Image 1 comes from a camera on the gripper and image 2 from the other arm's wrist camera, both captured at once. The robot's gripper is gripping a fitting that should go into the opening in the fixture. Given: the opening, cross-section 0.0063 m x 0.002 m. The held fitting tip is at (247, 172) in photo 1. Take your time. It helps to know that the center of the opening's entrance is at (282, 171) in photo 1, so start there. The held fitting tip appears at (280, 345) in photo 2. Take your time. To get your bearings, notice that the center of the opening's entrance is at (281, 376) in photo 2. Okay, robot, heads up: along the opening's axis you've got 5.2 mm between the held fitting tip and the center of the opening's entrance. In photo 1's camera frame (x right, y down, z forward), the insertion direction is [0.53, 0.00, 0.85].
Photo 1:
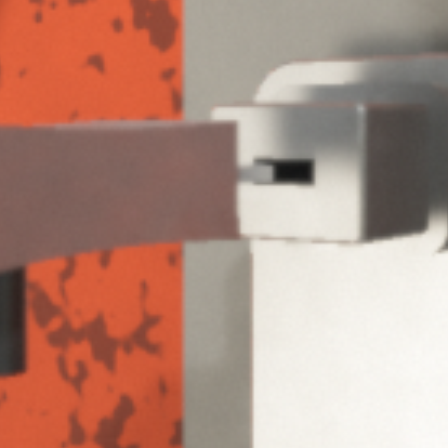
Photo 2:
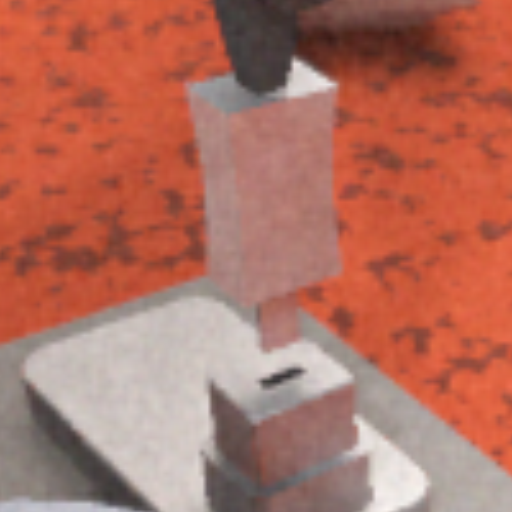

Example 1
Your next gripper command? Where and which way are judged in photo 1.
It's lined up and straight, so push it straight in.
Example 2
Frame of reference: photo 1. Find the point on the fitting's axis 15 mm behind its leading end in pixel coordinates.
(125, 180)
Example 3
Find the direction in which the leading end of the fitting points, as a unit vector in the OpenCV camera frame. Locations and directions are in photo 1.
[0.53, -0.01, 0.85]
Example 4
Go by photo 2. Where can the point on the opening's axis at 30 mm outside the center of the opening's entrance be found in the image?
(267, 173)
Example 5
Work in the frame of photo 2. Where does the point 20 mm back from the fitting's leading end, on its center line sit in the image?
(270, 209)
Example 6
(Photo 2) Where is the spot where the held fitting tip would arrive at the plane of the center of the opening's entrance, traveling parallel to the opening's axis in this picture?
(282, 377)
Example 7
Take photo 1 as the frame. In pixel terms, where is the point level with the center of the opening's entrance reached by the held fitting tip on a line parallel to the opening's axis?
(282, 170)
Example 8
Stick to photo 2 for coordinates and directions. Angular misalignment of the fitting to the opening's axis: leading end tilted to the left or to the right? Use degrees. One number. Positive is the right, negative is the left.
0
